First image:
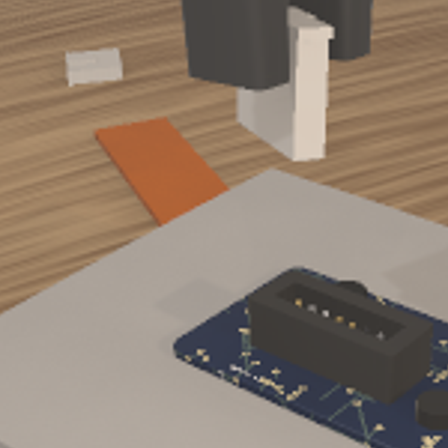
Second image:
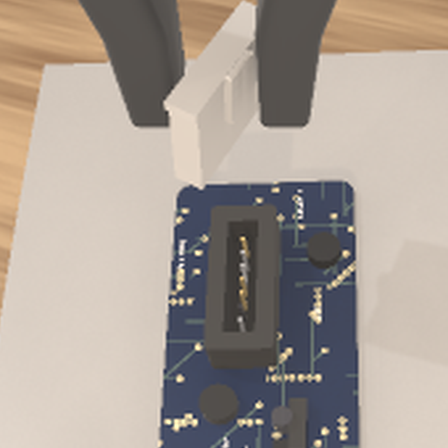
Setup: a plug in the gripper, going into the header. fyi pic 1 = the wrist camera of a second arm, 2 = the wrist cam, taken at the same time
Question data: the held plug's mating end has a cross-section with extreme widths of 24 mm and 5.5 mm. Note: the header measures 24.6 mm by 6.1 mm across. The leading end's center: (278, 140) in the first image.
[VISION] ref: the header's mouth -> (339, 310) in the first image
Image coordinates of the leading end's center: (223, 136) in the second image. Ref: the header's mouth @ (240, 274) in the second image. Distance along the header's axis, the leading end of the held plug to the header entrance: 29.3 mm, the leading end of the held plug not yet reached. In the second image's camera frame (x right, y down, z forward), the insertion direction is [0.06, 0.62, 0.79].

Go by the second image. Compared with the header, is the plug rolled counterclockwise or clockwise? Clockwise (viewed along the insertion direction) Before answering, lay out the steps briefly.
Across its leading end, its midline runs from (209, 130) to (236, 142)
Matched to the header, that would run from (207, 135) to (238, 136)
So it's rolled about 27° clockwise
=> Clockwise

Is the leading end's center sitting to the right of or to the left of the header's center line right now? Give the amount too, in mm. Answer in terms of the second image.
Right, 2.9 mm

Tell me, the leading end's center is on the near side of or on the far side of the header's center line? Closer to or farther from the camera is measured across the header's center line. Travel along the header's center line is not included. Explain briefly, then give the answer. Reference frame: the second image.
The second image: leading end at (223, 136), header at (240, 274)
The first image: leading end at (278, 140), header at (339, 310)
Let g be the gap along the axis, d the offset away from the second image's camera, and s the offset to the right in the second image
s ≈ 2.9 mm
In the second image it looks 24.9 mm out along the axis: 0.47 g + 0.88 d - 0.01 s = 24.9
In the first image it looks 28.9 mm out along the axis: 0.85 g + 0.2 d + 0.48 s = 28.9
Solving: g = 29.4 mm, d = 12.6 mm
=> Far side

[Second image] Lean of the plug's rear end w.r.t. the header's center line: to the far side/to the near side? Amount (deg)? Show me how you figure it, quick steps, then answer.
If it were straight, the plug would be seen about 36° from end-on
It's seen about 37° from end-on
Its rear end leans 37 - 36 = 1° to the far side, so its leading end points to the near side
=> Far side, 1°

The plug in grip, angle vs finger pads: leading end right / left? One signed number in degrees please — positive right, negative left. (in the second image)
-3

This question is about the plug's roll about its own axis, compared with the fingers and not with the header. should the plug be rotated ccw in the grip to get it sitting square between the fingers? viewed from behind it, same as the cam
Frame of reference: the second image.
yes

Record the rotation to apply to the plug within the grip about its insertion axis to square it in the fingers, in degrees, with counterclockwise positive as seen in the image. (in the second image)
+27°

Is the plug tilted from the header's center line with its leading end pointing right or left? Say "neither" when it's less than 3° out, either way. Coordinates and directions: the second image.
Left

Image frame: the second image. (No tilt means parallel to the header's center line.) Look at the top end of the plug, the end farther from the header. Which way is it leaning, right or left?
Right
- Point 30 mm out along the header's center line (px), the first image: (340, 154)
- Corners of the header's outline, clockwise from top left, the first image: (273, 295), (295, 282), (406, 325), (386, 341)
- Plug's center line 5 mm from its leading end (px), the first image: (279, 112)
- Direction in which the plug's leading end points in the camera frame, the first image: [-0.04, 0.87, 0.49]
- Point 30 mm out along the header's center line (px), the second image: (220, 195)
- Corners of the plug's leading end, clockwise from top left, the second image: (242, 85), (268, 96), (202, 190), (175, 178)
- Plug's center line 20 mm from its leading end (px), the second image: (220, 64)
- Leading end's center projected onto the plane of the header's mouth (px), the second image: (241, 218)
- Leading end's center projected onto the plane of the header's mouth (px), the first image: (281, 288)
